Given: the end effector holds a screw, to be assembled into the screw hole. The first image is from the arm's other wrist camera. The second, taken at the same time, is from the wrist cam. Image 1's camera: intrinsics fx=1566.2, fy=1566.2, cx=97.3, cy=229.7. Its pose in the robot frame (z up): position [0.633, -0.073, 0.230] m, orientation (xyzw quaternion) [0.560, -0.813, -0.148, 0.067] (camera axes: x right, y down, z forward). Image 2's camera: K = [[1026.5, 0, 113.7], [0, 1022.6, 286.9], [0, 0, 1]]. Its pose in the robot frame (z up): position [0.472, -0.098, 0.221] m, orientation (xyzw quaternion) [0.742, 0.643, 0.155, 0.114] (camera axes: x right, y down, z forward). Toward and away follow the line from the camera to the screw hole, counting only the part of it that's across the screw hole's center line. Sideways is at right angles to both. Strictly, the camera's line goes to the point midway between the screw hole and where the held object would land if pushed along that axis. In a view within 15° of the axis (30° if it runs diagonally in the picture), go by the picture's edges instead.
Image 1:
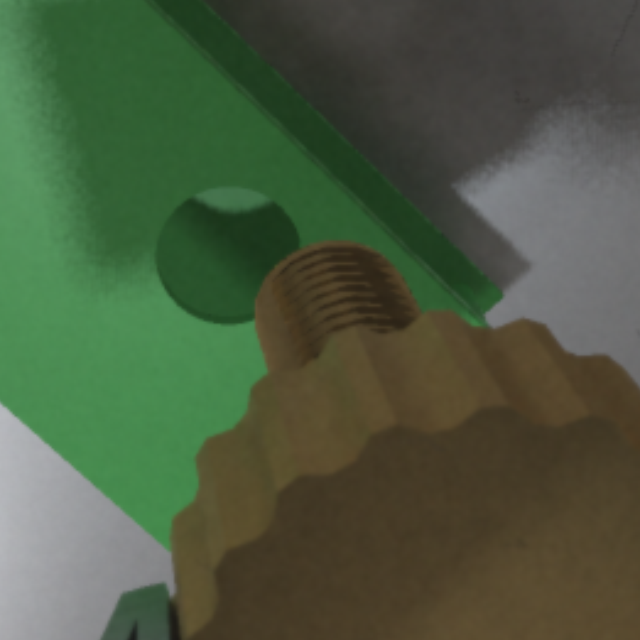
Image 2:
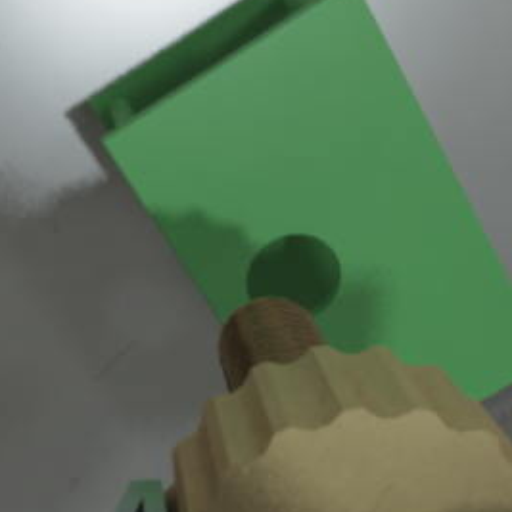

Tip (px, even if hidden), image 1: (331, 310)
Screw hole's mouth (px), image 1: (228, 256)
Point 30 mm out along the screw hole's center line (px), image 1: (233, 334)
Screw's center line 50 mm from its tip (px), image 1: (414, 510)
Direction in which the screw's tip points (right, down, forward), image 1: [-0.02, -0.33, 0.94]
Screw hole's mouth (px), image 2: (293, 279)
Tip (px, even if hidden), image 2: (267, 342)
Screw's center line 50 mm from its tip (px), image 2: (321, 474)
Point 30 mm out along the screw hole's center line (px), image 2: (331, 335)
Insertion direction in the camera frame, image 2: [-0.08, -0.37, 0.93]
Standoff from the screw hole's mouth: 30.7 mm
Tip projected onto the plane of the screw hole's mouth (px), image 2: (236, 284)
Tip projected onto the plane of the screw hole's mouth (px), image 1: (313, 232)

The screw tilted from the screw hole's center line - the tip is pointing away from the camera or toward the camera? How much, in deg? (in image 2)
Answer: Away, 4°

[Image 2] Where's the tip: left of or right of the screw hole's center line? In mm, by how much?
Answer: Left, 11.2 mm

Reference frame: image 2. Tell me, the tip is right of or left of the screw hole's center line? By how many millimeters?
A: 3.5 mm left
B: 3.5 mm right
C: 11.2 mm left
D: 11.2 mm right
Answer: C

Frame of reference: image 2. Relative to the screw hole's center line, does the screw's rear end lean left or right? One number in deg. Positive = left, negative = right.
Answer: 2

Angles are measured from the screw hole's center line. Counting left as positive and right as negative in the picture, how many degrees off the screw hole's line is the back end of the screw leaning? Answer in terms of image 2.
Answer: 2°
